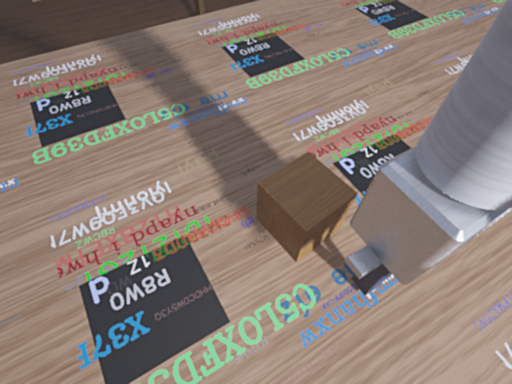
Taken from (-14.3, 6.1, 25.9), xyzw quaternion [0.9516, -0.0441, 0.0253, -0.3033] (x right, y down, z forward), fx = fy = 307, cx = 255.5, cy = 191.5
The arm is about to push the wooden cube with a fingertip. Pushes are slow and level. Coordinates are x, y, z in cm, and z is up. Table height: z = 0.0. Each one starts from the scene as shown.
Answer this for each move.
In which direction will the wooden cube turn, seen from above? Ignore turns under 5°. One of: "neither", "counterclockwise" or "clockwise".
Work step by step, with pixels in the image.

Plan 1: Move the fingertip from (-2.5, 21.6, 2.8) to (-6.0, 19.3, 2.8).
Center of mass: (302, 206)
Path: (360, 191) to (329, 215)
Looking along the push, its line passes 2.1 cm left of the center of mass.
Pushing on the left turns it clockwise.
Answer: clockwise

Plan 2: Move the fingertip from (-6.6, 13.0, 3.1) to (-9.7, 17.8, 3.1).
Center of mass: (302, 206)
Path: (342, 285) to (291, 232)
Looking along the push, its line passes 2.6 cm left of the center of mass.
Pushing on the left turns it clockwise.
Answer: clockwise

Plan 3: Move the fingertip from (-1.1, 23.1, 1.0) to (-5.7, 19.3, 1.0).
Center of mass: (302, 206)
Path: (363, 189) to (328, 226)
Looking along the push, its line passes 2.5 cm left of the center of mass.
Pushing on the left turns it clockwise.
Answer: clockwise

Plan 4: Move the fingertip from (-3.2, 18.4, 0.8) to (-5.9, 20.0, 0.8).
Center of mass: (302, 206)
Path: (357, 233) to (324, 220)
Looking along the push, its line passes 0.9 cm right of the center of mass.
Pushing on the right turns it counterclockwise.
Answer: counterclockwise

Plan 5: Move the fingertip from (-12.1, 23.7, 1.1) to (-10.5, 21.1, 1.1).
Center of mass: (302, 206)
Path: (255, 191) to (274, 212)
Looking along the push, its line passes 1.5 cm right of the center of mass.
Pushing on the right turns it counterclockwise.
Answer: counterclockwise

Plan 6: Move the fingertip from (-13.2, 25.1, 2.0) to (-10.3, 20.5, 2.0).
Center of mass: (302, 206)
Path: (243, 175) to (279, 212)
Looking along the push, its line passes 1.6 cm right of the center of mass.
Pushing on the right turns it counterclockwise.
Answer: counterclockwise
